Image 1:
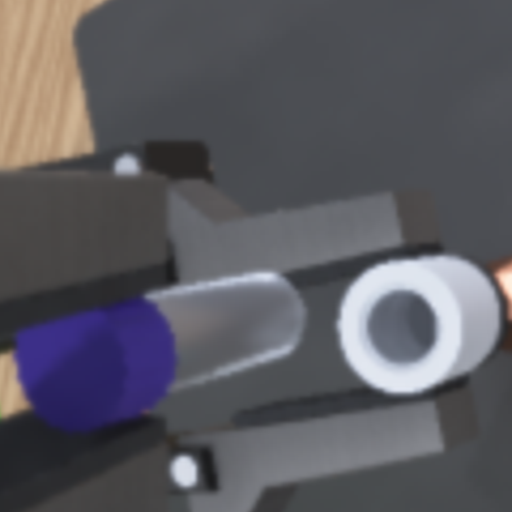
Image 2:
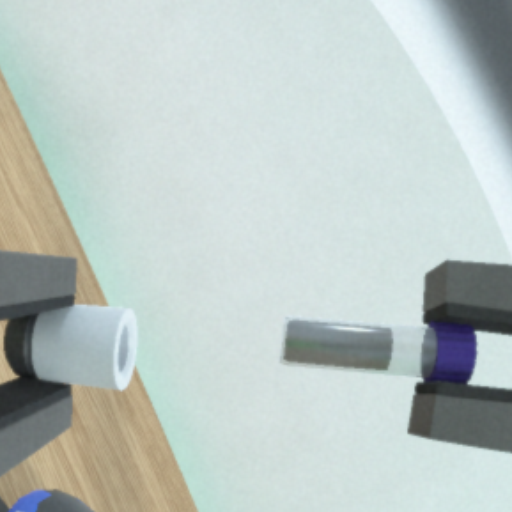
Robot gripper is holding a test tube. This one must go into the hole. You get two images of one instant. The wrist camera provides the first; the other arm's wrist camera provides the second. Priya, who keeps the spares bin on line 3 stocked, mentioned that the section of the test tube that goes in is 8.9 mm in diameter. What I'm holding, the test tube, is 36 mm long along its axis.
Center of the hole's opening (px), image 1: (399, 327)
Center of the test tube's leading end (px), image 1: (270, 314)
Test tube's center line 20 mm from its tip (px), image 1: (171, 339)
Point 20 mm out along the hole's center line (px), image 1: (335, 344)
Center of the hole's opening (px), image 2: (126, 349)
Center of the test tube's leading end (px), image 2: (281, 339)
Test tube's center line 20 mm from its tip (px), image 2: (387, 349)
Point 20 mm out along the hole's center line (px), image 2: (227, 358)
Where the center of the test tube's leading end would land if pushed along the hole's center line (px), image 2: (124, 328)
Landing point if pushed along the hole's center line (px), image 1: (376, 295)
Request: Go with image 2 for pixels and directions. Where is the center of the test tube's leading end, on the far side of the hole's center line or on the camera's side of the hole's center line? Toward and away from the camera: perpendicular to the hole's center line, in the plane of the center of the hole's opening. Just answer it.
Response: Camera's side
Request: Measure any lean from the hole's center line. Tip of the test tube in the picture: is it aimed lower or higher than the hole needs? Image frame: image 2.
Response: higher
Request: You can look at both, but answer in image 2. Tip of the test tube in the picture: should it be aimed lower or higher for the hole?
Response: lower
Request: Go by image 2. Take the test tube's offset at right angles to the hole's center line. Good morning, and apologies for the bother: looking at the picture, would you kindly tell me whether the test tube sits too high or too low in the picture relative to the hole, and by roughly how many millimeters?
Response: Too high, by 4.0 mm
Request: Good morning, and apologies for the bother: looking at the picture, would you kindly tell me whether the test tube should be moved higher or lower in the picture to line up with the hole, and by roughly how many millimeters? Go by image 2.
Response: Lower, by 4.0 mm
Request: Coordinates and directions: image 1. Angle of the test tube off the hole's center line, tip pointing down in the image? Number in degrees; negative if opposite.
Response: -2
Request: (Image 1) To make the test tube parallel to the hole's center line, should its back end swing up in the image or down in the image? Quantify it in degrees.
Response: 2° up
